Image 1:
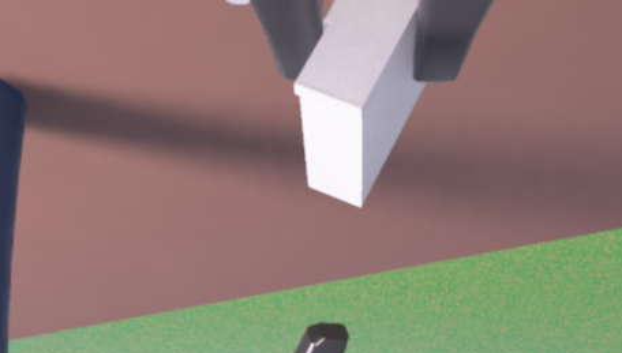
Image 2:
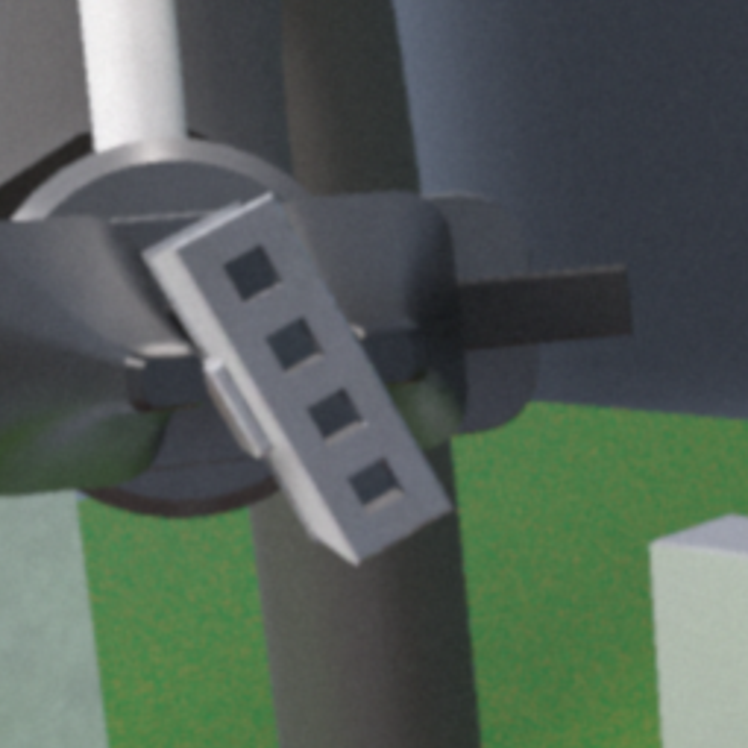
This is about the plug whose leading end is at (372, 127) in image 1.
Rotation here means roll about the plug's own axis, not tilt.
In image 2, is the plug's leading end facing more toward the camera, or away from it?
Toward
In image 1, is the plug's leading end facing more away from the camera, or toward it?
Away
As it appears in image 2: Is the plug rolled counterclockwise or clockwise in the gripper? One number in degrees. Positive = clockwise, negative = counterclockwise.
-24
